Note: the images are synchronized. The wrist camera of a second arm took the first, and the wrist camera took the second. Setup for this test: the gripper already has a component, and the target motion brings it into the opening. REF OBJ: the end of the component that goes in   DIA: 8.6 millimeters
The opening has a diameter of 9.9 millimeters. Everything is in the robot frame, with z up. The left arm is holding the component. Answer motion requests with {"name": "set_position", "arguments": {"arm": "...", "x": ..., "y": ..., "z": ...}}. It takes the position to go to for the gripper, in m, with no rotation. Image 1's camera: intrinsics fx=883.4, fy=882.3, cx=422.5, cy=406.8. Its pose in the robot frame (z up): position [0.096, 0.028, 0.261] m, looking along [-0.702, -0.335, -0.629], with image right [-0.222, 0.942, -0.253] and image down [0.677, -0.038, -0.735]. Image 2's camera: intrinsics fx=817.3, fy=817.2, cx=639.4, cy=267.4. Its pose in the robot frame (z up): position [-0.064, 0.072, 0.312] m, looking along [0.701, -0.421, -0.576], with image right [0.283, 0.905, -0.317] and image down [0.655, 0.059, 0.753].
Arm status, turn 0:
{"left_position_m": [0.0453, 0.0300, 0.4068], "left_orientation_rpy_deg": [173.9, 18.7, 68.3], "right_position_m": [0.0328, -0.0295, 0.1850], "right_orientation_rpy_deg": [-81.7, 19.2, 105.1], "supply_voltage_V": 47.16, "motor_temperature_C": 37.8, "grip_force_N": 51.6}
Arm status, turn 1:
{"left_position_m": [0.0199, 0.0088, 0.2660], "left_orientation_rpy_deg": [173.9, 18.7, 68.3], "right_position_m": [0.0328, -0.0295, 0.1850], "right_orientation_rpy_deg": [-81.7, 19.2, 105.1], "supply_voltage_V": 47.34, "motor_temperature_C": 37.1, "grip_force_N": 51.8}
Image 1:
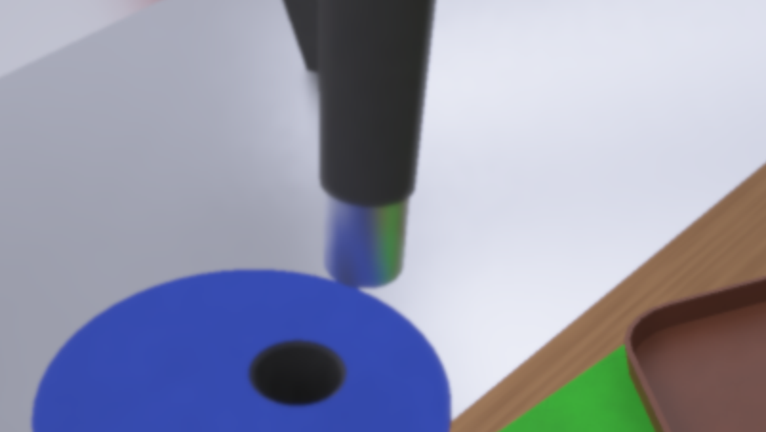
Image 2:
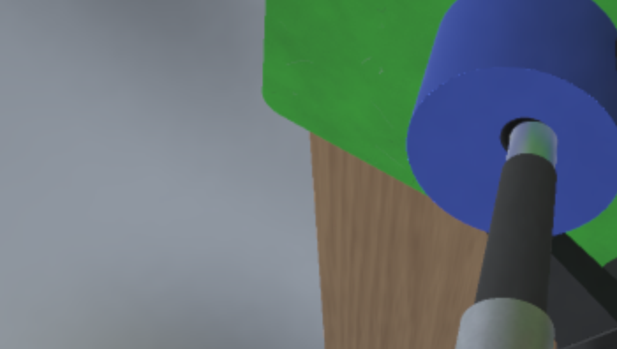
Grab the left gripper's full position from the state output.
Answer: [0.0199, 0.0088, 0.2660]

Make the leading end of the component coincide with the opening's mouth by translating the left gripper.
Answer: {"name": "set_position", "arguments": {"arm": "left", "x": 0.0271, "y": 0.0002, "z": 0.2576}}
